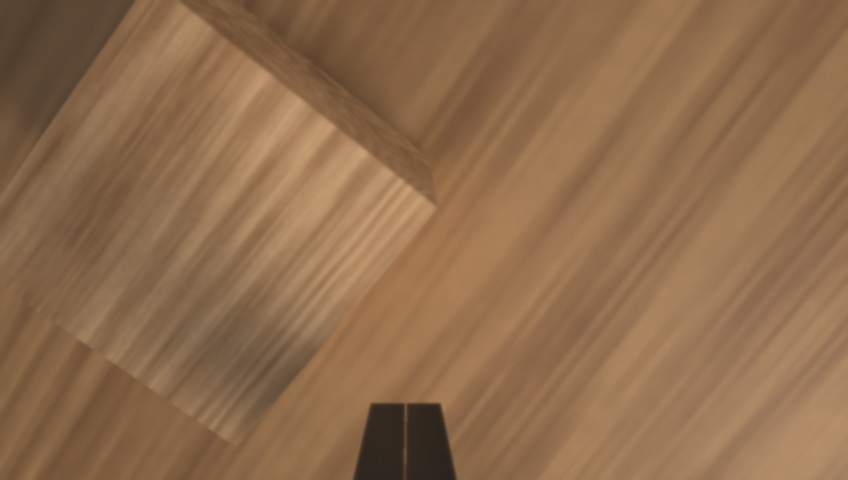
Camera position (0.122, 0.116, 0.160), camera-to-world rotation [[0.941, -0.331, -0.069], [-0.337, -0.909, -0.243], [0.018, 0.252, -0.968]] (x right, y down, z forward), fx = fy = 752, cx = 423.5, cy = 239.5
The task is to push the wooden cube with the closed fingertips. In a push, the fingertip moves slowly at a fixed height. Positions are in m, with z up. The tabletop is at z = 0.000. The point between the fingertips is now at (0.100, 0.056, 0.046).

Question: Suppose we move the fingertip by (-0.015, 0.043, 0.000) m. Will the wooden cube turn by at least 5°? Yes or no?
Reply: No
